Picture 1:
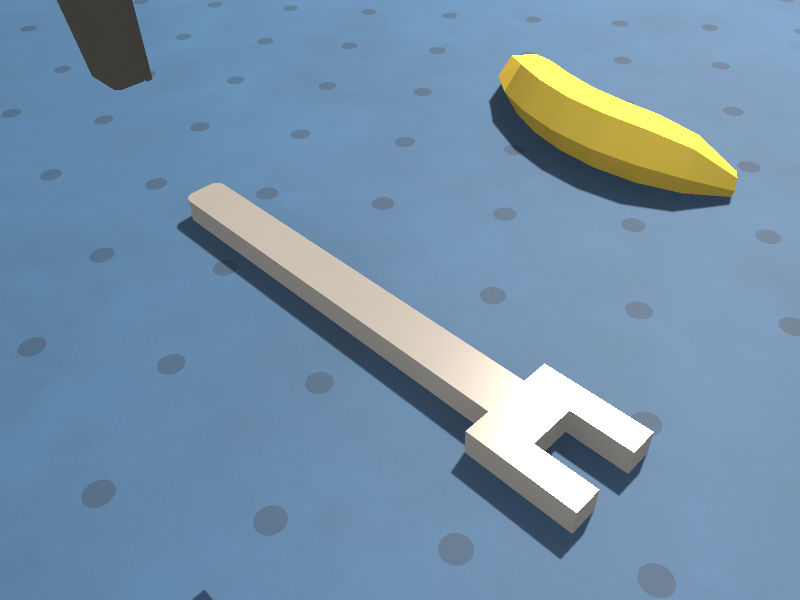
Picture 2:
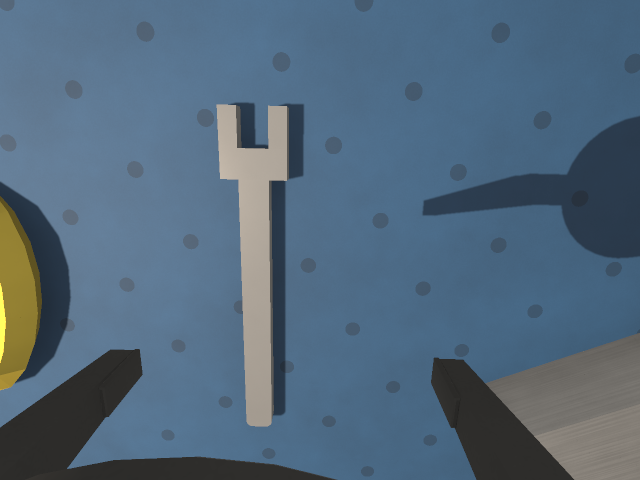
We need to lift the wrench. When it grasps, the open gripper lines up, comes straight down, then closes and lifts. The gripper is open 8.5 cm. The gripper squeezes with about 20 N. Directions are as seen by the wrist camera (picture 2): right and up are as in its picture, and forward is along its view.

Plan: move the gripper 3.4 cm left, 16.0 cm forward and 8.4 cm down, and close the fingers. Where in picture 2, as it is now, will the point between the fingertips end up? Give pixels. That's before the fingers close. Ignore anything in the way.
(261, 403)

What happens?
It swings in the fingers, since they grip too far from its center of mass.

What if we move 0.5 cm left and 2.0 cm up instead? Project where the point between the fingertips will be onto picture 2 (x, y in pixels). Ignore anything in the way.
(268, 297)

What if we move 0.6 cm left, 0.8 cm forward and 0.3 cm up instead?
(268, 346)

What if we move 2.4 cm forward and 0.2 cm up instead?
(292, 337)

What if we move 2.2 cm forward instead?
(292, 343)

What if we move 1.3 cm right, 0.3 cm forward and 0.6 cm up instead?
(328, 340)

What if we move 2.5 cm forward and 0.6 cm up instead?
(292, 323)

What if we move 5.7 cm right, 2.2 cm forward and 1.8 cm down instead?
(452, 392)

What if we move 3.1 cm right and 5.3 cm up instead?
(390, 185)
